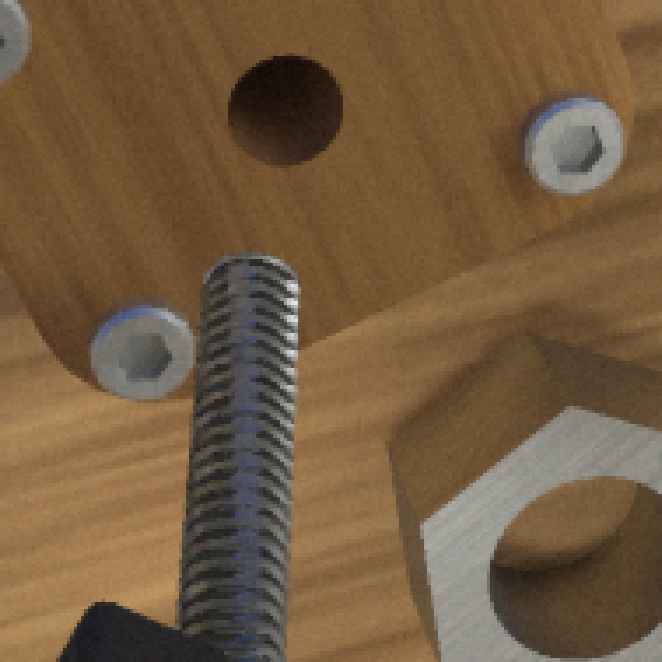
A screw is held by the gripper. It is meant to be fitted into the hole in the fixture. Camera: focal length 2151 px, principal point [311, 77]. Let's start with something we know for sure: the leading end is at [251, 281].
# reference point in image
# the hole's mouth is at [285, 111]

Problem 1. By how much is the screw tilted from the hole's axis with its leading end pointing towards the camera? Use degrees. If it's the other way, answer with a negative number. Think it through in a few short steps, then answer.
Leading end at [251, 281]
20 mm back along its center line: [235, 559]
If it were straight, that would be at [306, 440]
The difference has a component of 102.0 px farther from the camera
At about 16.75 px/mm, that's 102.0 / 16.75 = 6.1 mm
Its tail end leans asin(6.1 / 20) = 18° that way, so its leading end points closer to the camera
=> +18

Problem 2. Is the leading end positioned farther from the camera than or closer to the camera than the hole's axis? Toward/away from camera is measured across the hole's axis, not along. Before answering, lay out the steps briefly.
Leading end at [251, 281], hole at [285, 111]
Gap along the axis ≈ 11.0 mm
Pushed straight in, it lands at [227, 212]
Its miss has a component of 72.3 px farther from the camera
Scale that way ≈ 14.39 px/mm
Offset = 72.3 / 14.39 = 5.0 mm
=> Farther

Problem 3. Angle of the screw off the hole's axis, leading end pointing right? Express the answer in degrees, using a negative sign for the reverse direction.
+17

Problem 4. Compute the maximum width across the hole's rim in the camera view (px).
118

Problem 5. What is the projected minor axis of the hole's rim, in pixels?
109

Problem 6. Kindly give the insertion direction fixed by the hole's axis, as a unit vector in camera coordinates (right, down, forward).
[-0.17, -0.32, 0.93]

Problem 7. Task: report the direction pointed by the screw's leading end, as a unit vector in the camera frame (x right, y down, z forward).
[0.02, -0.66, 0.75]

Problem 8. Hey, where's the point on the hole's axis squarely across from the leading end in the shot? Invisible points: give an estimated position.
[314, 172]
